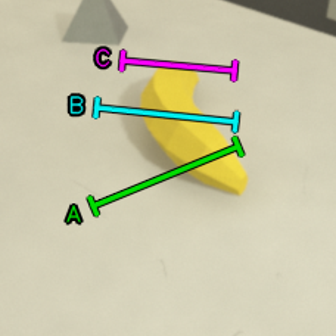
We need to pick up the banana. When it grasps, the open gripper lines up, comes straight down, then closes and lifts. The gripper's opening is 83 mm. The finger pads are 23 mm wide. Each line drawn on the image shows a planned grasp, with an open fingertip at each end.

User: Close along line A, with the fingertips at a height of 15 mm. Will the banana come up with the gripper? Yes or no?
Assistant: No
